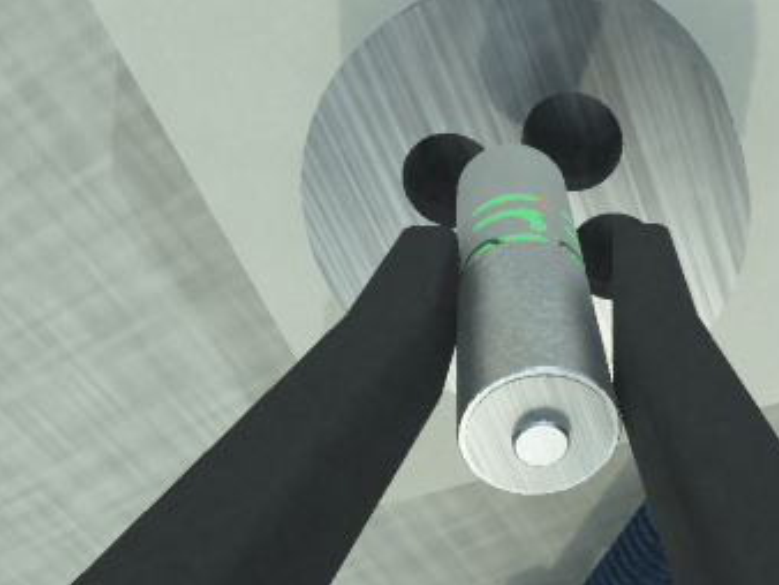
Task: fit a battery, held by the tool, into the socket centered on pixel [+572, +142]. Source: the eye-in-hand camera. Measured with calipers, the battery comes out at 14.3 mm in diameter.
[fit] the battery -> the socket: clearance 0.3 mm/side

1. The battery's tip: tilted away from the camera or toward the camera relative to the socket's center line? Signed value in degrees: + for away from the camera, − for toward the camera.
-1
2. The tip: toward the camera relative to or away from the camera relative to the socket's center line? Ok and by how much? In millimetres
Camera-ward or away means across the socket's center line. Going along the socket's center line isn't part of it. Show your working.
Tip at [511, 193], socket at [572, 142]
Gap along the axis ≈ 15.3 mm
Pushed straight in, it lands at [525, 158]
Its miss has a component of 29.3 px away from the camera
Scale that way ≈ 6.58 px/mm
Offset = 29.3 / 6.58 = 4.5 mm
Final answer: Away, 4.5 mm
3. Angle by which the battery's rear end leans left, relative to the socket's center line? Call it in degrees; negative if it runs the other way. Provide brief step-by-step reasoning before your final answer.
Tip at [511, 193]
50 mm back along its center line: [540, 436]
If it were straight, that would be at [434, 400]
The difference has a component of 112.5 px right
At about 11.84 px/mm, that's 112.5 / 11.84 = 9.5 mm
Its rear end leans asin(9.5 / 50) = 11° that way, so its tip points left
Final answer: -11
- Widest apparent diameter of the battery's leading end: 109 px
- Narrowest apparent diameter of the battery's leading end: 99 px
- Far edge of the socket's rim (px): [557, 188]
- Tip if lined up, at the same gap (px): [563, 177]
